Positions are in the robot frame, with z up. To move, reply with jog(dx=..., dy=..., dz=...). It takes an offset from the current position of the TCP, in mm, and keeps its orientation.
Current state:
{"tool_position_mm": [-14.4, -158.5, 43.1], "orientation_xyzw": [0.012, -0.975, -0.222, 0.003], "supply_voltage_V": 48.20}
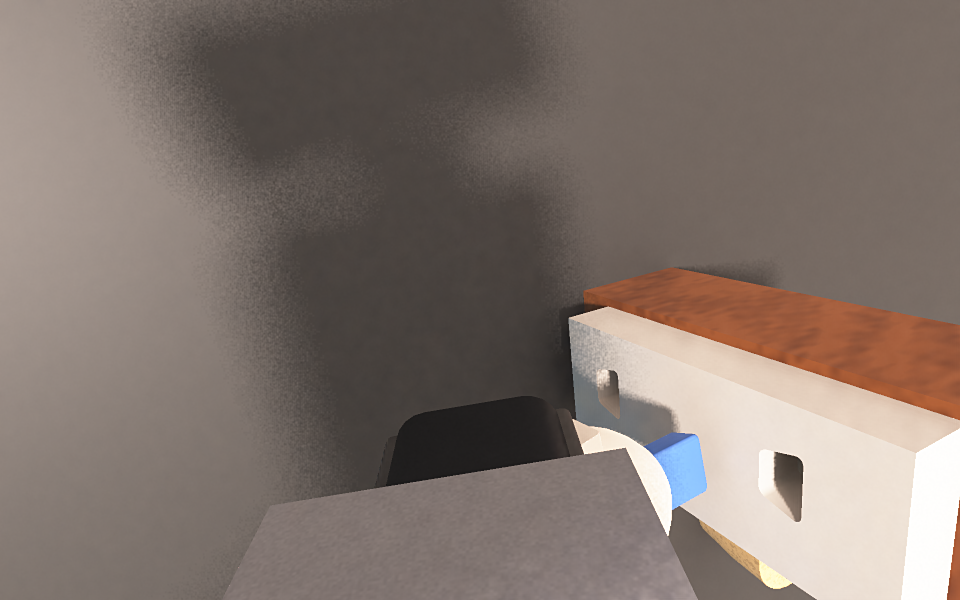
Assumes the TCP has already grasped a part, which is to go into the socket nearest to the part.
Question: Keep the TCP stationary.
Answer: jog(dx=0.0, dy=0.0, dz=0.0)
